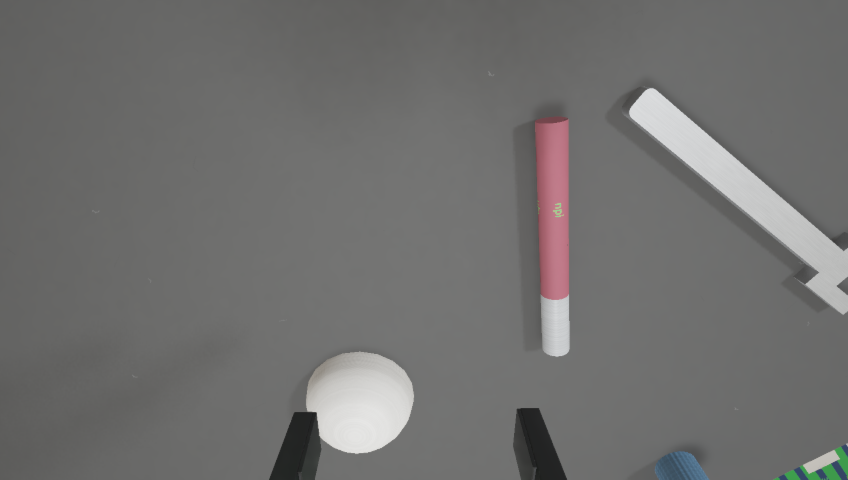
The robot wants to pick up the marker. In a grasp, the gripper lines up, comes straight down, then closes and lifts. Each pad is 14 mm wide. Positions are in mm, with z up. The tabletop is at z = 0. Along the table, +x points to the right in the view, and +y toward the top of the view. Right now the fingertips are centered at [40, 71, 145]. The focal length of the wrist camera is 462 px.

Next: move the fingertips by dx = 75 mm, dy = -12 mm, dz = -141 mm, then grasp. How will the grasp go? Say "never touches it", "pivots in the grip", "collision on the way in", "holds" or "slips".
holds
